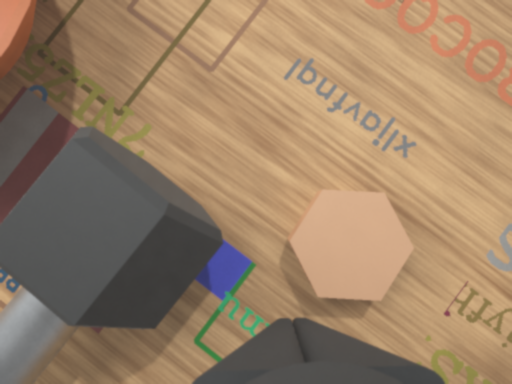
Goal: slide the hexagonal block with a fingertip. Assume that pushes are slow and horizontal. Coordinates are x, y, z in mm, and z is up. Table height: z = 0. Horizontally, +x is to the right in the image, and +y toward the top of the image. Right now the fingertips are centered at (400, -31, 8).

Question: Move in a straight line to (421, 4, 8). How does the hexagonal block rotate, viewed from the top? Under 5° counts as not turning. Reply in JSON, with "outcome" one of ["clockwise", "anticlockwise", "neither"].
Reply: {"outcome": "neither"}
